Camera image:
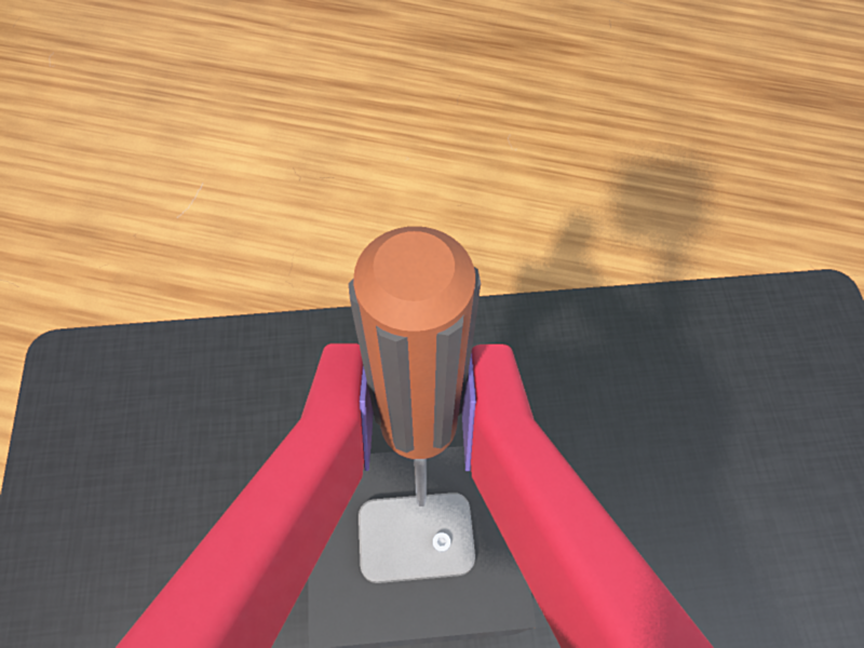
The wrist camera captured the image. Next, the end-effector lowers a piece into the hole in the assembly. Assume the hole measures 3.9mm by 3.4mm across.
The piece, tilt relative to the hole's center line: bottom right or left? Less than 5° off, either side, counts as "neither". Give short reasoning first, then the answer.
Bottom at [421, 502]
50 mm back along its center line: [420, 462]
If it were straight, that would be at [422, 462]
The difference has a component of 2.5 px left
At about 3.69 px/mm, that's 2.5 / 3.69 = 0.7 mm
Its top leans asin(0.7 / 50) = 1° that way, so its bottom points right
So: neither
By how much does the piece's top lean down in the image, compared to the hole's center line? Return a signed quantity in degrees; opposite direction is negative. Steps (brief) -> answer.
Bottom at [421, 502]
50 mm back along its center line: [420, 462]
If it were straight, that would be at [422, 462]
The difference has a component of 0.1 px up in the image
At about 3.64 px/mm, that's 0.1 / 3.64 = 0.0 mm
Its top leans asin(0.0 / 50) = 0° that way
So: 0
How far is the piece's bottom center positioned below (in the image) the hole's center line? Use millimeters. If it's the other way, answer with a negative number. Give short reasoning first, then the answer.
Bottom at [421, 502], hole at [441, 541]
Gap along the axis ≈ 66.0 mm
Pushed straight in, it lands at [420, 535]
Its miss has a component of 5.9 px up in the image
Scale that way ≈ 2.45 px/mm
Offset = 5.9 / 2.45 = 2.4 mm
So: -2.4
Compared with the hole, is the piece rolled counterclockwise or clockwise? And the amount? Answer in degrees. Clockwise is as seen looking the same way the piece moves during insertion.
Hard to tell from this view: probably between 27° clockwise and 6° counterclockwise. I'd look again from closer, or from another side.
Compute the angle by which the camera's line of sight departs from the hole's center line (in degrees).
9°
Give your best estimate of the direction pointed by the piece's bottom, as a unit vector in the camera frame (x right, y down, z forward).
[-0.01, 0.45, 0.89]
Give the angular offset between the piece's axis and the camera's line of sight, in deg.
12°
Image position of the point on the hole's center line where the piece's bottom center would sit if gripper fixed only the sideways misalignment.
[448, 509]
